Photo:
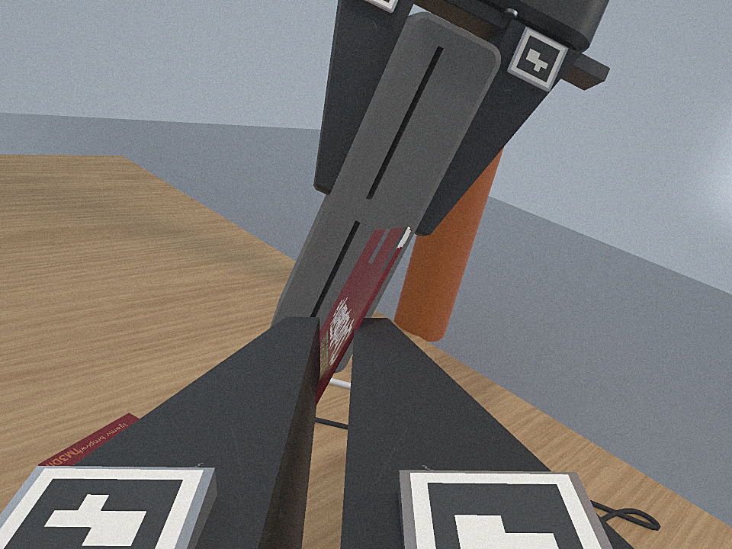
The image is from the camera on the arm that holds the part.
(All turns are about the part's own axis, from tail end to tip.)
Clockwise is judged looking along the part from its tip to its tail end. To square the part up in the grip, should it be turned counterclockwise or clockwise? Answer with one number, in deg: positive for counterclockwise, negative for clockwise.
-28

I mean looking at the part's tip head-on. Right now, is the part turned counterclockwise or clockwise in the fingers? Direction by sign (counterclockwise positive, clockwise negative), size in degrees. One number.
28

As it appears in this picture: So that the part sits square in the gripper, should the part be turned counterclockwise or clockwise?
counterclockwise

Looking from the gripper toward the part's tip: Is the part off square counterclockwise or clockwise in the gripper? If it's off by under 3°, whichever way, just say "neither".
clockwise
